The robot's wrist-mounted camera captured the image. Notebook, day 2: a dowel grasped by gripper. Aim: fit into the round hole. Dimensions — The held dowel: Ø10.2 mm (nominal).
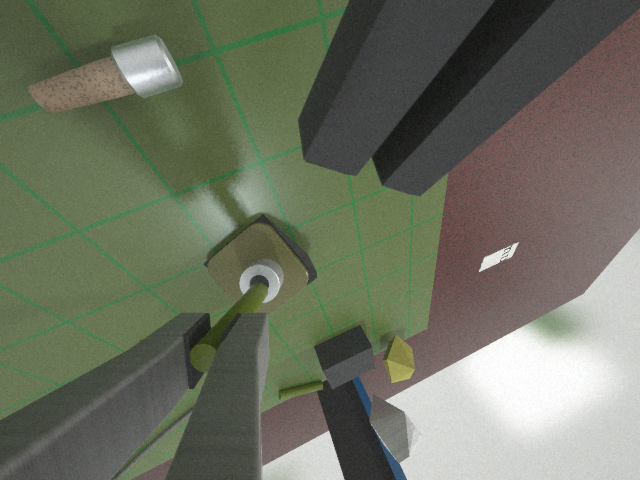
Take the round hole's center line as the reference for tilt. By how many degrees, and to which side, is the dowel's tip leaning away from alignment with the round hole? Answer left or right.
3 degrees, right
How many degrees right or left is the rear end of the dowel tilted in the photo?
3° left.
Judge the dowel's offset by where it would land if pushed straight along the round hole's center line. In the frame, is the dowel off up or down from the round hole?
down
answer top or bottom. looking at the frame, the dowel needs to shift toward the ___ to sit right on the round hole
top
